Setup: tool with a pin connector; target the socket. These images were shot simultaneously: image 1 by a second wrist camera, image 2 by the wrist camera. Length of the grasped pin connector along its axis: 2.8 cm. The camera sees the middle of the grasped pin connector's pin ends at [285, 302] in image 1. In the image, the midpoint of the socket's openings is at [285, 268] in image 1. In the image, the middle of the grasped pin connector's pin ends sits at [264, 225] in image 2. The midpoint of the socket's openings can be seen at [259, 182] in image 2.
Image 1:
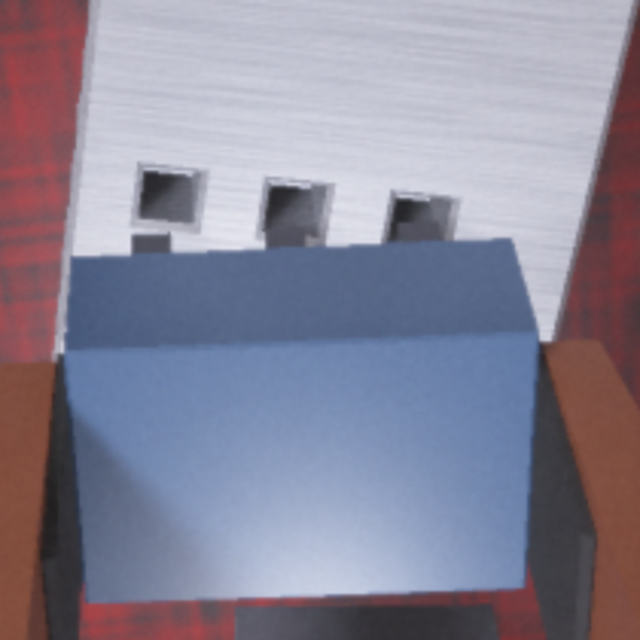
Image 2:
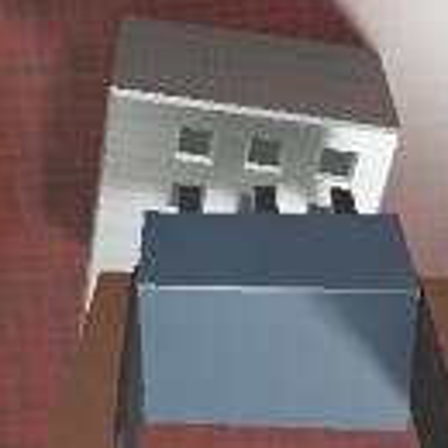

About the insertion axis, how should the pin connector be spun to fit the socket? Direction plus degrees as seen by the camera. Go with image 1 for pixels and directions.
CW 10°
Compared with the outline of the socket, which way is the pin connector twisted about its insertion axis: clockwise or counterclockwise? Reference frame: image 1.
It's twisted counterclockwise.
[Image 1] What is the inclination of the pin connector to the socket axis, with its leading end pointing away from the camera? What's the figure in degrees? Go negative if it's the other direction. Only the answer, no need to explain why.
-2
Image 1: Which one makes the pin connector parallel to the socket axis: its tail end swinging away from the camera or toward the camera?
Toward
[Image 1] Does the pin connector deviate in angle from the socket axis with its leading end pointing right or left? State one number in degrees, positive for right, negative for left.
0
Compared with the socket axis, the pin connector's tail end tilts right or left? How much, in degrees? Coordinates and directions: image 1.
0 deg
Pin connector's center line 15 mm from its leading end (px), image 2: [269, 291]
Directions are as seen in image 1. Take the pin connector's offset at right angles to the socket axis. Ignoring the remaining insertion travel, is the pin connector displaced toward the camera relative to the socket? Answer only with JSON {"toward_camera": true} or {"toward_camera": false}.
{"toward_camera": true}
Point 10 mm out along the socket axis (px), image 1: [291, 317]
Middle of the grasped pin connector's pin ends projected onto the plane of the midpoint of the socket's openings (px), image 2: [262, 188]
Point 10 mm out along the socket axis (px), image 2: [262, 222]
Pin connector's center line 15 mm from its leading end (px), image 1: [294, 388]
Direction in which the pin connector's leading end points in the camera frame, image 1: [0.02, -0.53, 0.85]
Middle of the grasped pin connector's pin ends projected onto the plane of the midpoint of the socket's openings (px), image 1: [280, 257]
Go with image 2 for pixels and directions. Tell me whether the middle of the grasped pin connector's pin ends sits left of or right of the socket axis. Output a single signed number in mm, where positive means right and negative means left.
0.4
